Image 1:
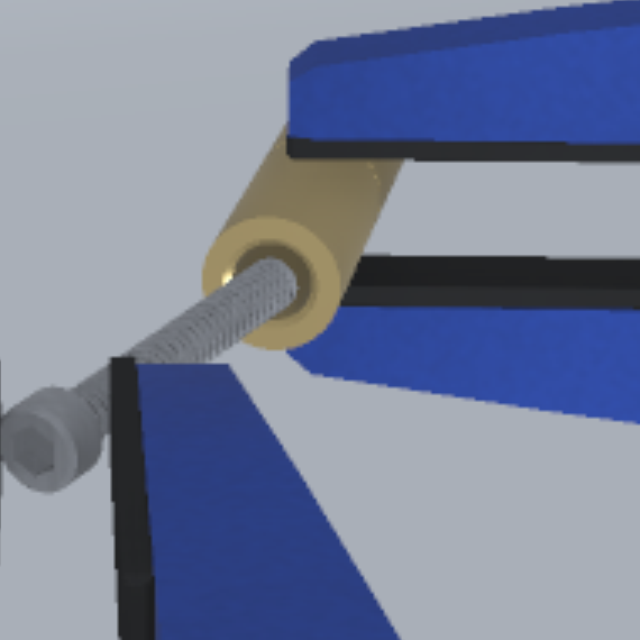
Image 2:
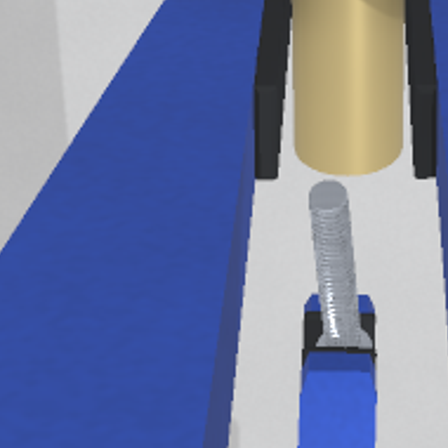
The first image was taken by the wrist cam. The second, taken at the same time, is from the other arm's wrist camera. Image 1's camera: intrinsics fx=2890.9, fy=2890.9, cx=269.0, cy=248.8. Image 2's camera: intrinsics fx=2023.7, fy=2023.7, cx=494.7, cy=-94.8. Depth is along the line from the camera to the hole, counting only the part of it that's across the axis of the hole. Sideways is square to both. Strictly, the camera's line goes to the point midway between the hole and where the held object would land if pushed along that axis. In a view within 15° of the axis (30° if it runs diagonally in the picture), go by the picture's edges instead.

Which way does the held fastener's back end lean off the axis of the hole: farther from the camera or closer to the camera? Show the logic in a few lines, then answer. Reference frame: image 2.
Leading end at (327, 195)
10 mm back along its center line: (335, 271)
If it were straight, that would be at (328, 304)
The difference has a component of 26.7 px farther from the camera
At about 8.19 px/mm, that's 26.7 / 8.19 = 3.3 mm
Its back end leans asin(3.3 / 10) = 19° that way, so its leading end points closer to the camera
So: Farther

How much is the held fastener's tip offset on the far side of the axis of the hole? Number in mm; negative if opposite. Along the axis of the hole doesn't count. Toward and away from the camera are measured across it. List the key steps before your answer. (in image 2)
Image 2: leading end at (327, 195), hole at (348, 144)
Image 1: leading end at (275, 282), hole at (270, 284)
Let g be the gap along the axis, d the offset away from image 2's camera, and s the offset to the right in image 2
s ≈ -1.5 mm
In image 2 it looks 3.6 mm out along the axis: 0.83 g - 0.56 d = 3.6
In image 1 it looks 0.2 mm across the axis (right is positive): -0.91 d + 0.42 s = 0.2
Solving: g = 3.7 mm, d = -0.9 mm
So: -0.9

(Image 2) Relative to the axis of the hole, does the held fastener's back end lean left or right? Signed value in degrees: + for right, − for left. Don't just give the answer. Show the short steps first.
Leading end at (327, 195)
10 mm back along its center line: (335, 271)
If it were straight, that would be at (328, 304)
The difference has a component of 7.2 px right
At about 13.16 px/mm, that's 7.2 / 13.16 = 0.5 mm
Its back end leans asin(0.5 / 10) = 3° that way, so its leading end points left
So: 3
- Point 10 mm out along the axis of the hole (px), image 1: (237, 346)
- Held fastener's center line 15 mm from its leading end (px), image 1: (131, 382)
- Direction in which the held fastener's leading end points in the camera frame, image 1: [0.49, -0.33, 0.81]
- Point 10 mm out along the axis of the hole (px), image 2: (348, 255)
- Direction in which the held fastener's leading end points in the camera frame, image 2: [0.00, -0.69, -0.72]
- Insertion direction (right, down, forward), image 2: [0.03, -0.89, -0.46]
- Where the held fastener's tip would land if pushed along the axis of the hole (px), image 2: (327, 152)
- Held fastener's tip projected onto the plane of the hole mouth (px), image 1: (287, 259)

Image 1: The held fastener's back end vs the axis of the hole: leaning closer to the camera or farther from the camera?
Farther

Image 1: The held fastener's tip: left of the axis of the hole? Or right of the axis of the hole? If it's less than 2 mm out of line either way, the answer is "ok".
ok
